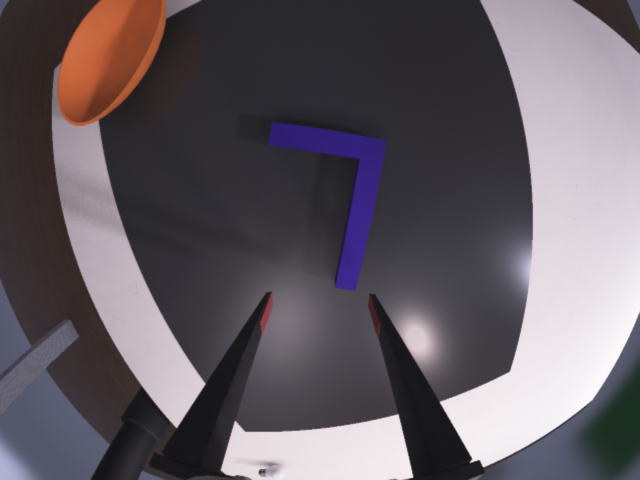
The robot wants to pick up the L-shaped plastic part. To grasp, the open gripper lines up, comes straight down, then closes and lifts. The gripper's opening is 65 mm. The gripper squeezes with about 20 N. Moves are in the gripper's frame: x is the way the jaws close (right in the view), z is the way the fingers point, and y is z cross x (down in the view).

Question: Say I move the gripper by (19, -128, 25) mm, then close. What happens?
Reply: The fingers miss it, and close on air.

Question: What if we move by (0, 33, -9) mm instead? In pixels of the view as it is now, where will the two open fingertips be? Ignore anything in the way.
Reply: (273, 343) and (365, 345)

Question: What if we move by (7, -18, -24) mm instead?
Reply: (274, 290) and (389, 292)
